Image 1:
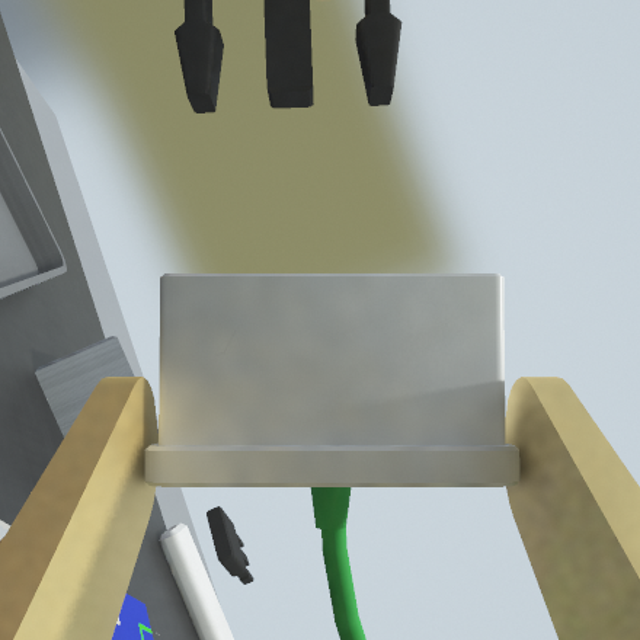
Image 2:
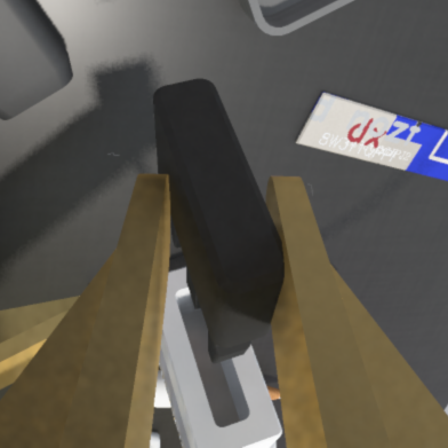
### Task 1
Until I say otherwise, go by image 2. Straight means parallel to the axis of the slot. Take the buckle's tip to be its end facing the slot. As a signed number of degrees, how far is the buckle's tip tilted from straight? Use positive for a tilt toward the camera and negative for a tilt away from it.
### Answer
+2.0°

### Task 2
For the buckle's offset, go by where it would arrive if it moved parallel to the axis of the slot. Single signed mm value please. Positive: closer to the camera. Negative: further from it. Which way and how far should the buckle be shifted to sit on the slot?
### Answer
4

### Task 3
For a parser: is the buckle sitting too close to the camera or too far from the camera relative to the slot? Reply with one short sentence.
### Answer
It is too far from the camera.

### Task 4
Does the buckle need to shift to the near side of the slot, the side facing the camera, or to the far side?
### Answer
near

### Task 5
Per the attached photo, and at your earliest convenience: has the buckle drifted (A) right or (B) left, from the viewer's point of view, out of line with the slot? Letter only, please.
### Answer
B

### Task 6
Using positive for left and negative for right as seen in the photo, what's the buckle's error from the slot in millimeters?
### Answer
+2 mm

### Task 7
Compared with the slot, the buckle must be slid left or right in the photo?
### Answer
Right

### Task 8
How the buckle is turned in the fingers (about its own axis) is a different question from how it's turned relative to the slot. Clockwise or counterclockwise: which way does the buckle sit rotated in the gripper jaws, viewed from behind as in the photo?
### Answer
Counterclockwise
